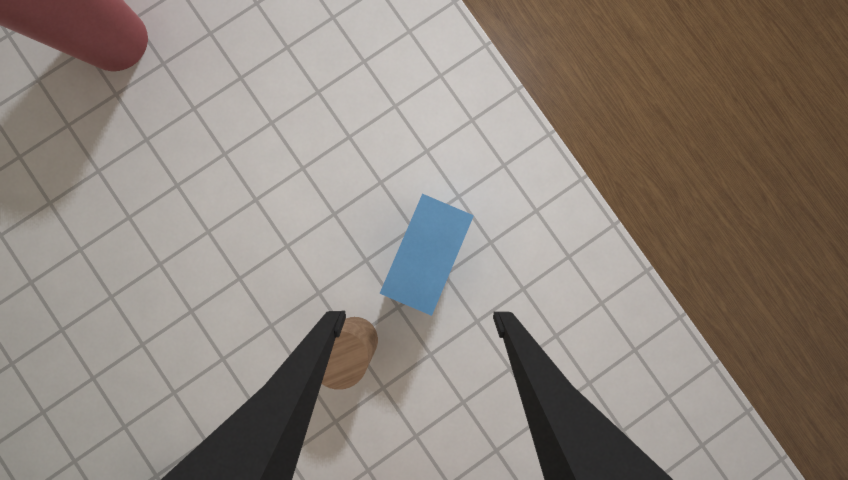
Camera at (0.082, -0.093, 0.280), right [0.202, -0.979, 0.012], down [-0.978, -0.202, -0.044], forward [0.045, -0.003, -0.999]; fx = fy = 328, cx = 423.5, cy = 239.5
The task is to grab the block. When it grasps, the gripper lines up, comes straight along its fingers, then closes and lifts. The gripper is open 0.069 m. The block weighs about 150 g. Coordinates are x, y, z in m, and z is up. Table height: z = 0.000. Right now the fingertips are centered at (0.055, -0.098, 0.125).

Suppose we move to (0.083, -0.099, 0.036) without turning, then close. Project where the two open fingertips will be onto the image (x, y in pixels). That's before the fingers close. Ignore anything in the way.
(382, 254) and (475, 254)

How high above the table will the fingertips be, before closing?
0.036 m

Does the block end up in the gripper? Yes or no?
Yes

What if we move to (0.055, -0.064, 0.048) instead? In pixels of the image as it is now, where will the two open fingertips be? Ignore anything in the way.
(323, 284) and (421, 284)

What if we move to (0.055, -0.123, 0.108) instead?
(400, 317) and (533, 317)

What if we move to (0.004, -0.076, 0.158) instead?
(234, 458) and (426, 458)

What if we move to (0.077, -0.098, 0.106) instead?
(363, 265) and (493, 265)
